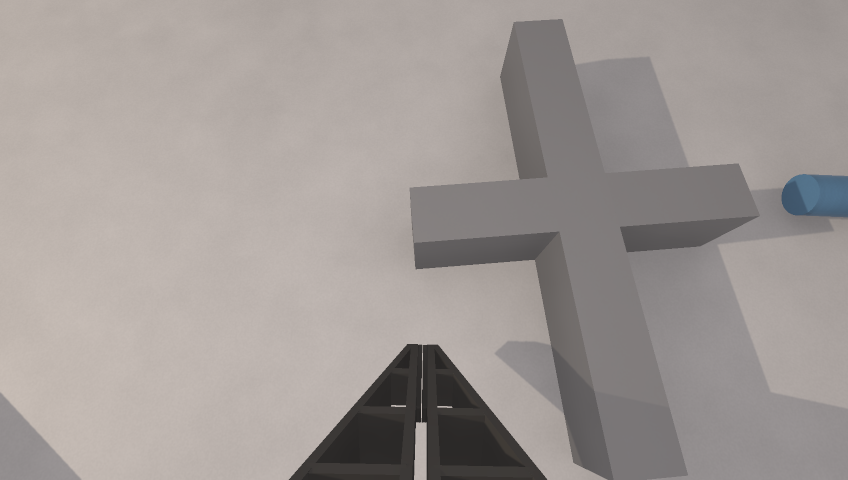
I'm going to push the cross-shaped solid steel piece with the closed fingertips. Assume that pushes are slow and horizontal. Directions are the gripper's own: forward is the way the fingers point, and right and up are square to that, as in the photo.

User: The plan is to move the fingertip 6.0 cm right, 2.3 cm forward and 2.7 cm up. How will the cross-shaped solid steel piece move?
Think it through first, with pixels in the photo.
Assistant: The push goes from (422, 351) to (599, 247).
In the photo, it goes mostly right.
The center of mass is at (567, 219). Projected to the push's height, it's at (572, 213).
The push's line passes below the center of mass.
Pushing right, below the center of mass, turns it counterclockwise.
Answer: It slides, and turns counterclockwise by about 15° (seen from above).
